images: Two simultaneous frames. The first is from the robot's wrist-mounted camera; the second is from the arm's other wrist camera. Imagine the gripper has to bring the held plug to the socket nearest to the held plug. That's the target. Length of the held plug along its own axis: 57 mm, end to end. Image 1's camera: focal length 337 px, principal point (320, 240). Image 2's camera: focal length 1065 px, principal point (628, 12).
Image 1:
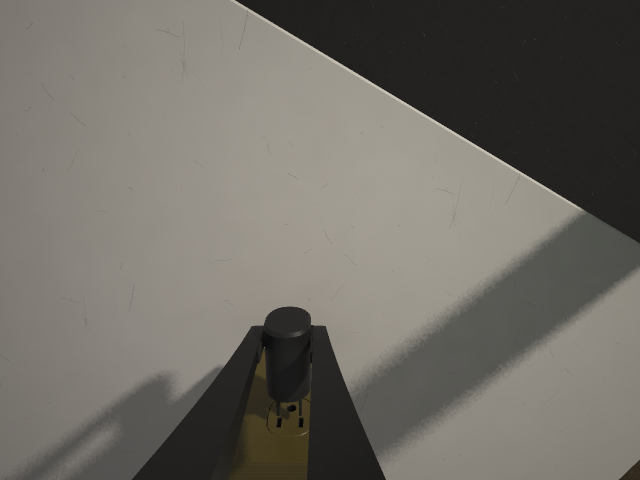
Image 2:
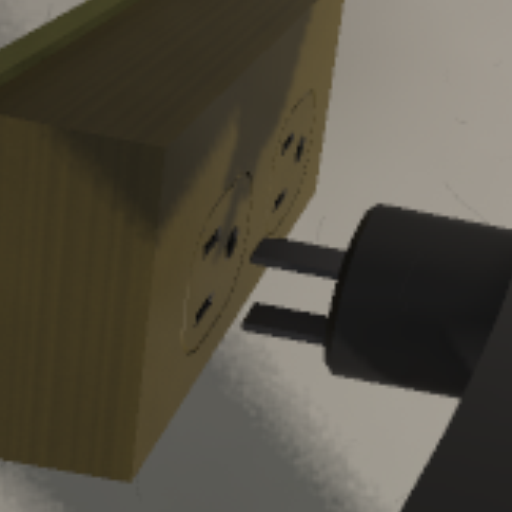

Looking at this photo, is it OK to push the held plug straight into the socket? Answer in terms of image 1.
Yes. It's lined up and straight, so push it straight in.
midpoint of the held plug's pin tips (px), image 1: (290, 405)
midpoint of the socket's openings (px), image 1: (290, 415)
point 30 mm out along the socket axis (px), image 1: (289, 372)
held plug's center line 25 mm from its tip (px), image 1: (289, 369)
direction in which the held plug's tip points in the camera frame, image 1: [0.00, 0.96, 0.28]
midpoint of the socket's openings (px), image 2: (219, 259)
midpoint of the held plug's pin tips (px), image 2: (261, 267)
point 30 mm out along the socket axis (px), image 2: (392, 293)
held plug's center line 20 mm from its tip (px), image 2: (376, 289)
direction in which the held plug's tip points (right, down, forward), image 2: [-0.98, -0.20, -0.06]
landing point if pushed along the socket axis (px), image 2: (219, 259)
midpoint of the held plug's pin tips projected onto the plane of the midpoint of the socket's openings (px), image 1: (290, 415)
